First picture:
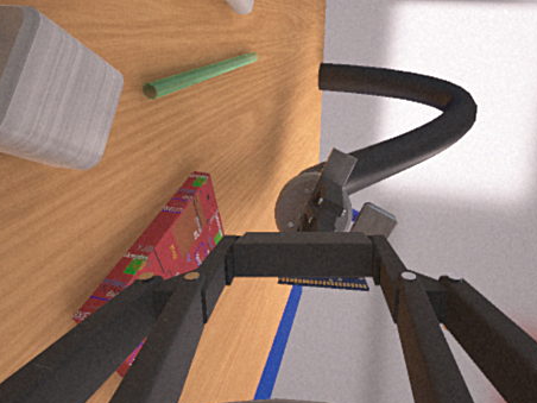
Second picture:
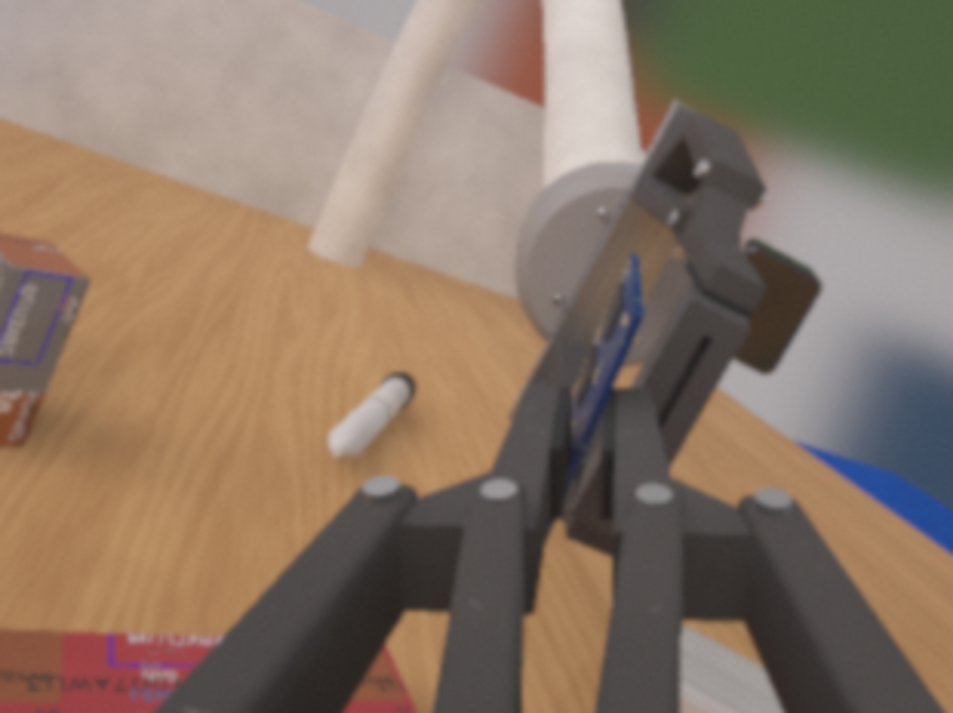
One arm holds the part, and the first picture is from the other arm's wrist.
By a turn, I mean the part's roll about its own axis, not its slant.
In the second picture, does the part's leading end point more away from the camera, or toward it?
away
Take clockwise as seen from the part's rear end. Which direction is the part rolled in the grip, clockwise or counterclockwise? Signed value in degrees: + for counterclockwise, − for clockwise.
-21
